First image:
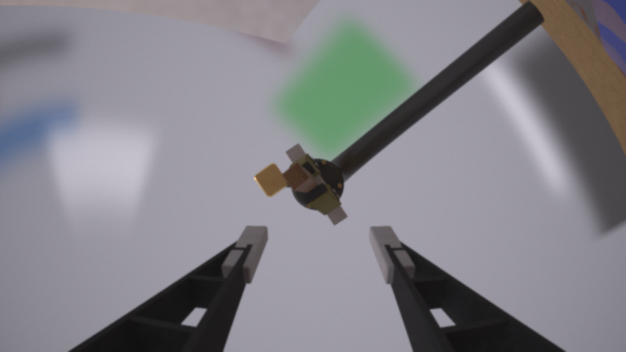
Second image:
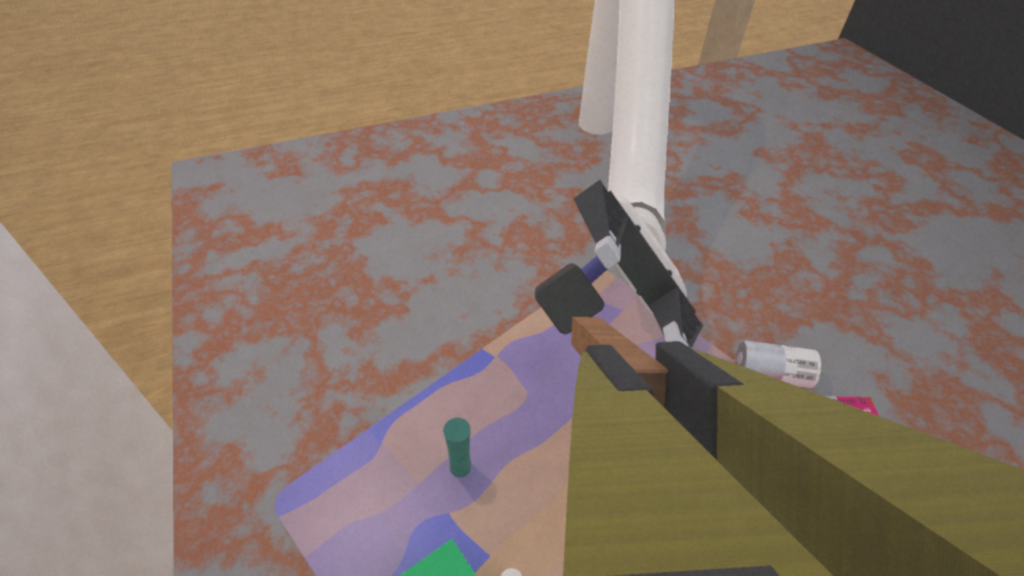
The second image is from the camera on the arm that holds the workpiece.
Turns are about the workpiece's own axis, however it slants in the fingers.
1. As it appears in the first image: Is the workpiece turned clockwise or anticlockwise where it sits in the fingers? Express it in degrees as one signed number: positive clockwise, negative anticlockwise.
-5.2

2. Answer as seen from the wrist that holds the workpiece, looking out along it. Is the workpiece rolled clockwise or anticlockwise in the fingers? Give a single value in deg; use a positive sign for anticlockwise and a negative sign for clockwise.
-5.2

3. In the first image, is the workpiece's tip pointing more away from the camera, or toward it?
Toward
